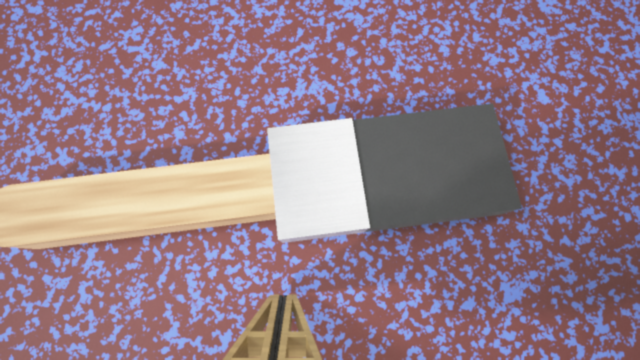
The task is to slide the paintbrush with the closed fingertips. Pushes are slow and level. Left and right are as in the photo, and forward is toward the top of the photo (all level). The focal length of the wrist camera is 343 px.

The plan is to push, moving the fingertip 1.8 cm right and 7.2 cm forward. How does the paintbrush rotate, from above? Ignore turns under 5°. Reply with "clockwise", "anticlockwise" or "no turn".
anticlockwise

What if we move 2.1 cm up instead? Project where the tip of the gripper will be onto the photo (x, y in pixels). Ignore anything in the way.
[274, 309]
